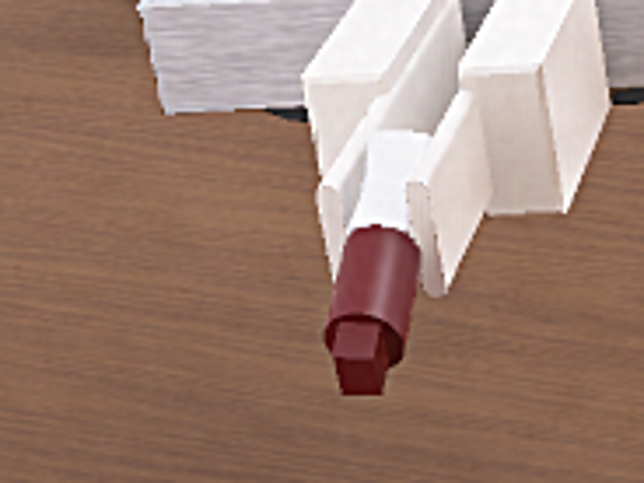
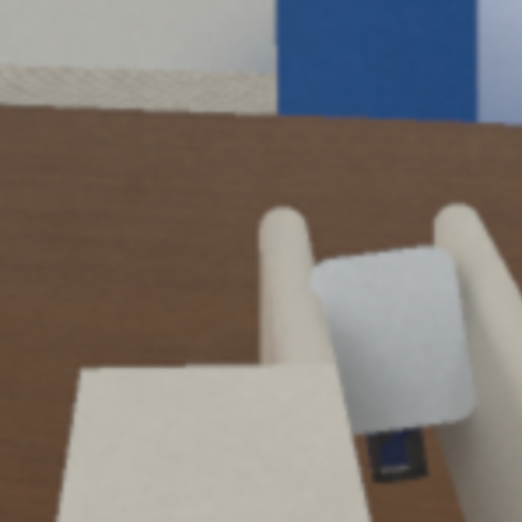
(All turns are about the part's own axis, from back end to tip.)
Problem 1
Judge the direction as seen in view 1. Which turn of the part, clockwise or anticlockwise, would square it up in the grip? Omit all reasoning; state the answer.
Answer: Anticlockwise
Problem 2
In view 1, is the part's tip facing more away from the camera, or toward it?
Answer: Toward
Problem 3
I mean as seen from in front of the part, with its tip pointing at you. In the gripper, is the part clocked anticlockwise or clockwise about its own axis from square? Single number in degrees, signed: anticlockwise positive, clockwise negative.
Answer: -6
